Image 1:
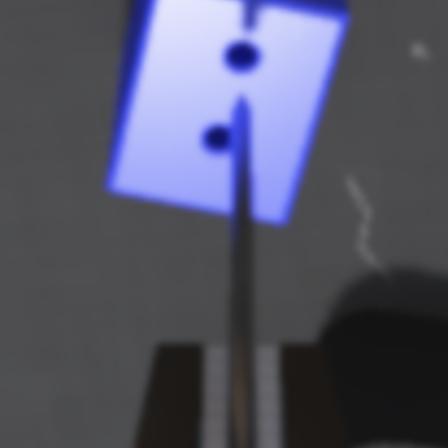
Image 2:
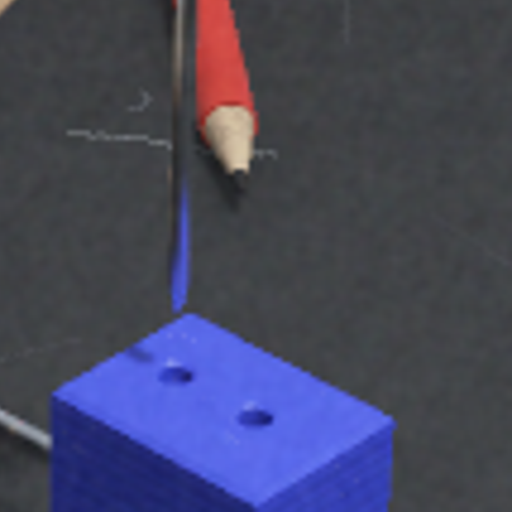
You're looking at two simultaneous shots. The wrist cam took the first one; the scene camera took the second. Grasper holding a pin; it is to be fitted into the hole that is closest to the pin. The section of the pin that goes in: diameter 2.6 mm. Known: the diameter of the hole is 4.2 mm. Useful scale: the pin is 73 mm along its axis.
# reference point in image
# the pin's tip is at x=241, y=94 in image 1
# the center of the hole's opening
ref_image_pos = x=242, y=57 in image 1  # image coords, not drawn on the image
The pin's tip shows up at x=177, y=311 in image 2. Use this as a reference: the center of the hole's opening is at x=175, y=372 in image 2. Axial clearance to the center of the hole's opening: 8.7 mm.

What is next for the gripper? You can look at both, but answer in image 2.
It's lined up and straight, so slide it straight in.
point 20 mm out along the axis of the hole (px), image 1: x=242, y=147
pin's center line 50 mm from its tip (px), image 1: x=241, y=370
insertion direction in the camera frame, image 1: [0.00, -0.40, 0.92]
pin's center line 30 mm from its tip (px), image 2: x=184, y=88
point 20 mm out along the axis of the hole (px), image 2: x=179, y=229
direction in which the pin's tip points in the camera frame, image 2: [0.04, 0.79, 0.61]
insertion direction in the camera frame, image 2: [0.04, 0.79, 0.61]
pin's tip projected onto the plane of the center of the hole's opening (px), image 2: x=175, y=372
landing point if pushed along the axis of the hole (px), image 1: x=241, y=56
